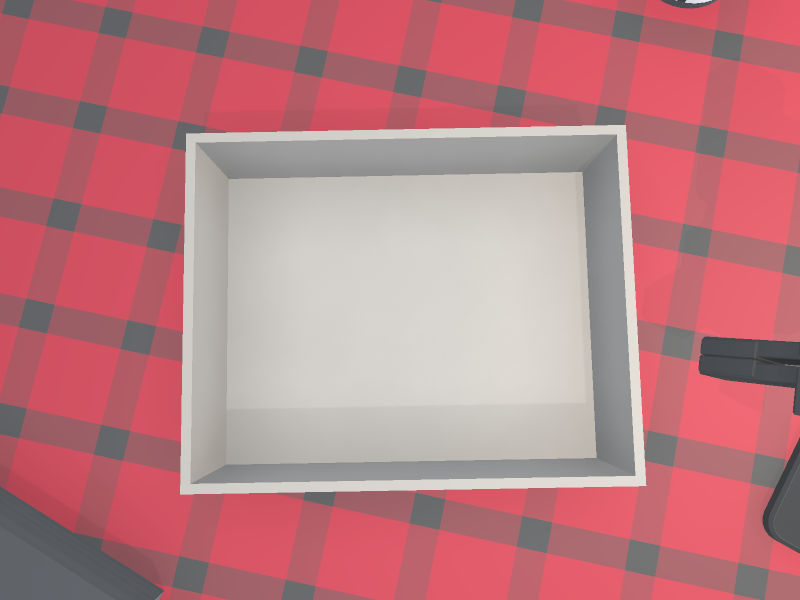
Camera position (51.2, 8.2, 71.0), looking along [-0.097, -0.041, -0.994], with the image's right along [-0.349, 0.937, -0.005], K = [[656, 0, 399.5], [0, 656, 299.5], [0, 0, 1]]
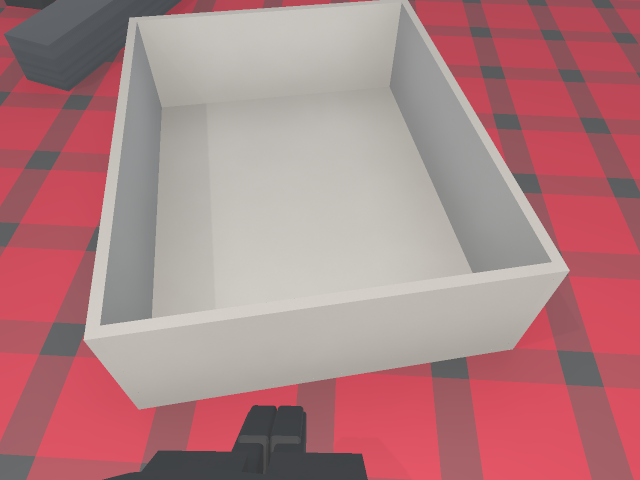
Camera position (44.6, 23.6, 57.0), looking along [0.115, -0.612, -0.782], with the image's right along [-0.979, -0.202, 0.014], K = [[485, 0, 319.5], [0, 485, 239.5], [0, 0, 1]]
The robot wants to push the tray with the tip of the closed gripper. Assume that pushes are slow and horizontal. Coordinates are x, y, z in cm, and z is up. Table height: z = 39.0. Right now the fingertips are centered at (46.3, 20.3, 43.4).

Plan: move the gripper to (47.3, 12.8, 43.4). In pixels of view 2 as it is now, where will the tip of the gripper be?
(301, 233)

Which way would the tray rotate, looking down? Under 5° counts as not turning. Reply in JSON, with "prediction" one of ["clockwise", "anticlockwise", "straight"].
{"prediction": "straight"}
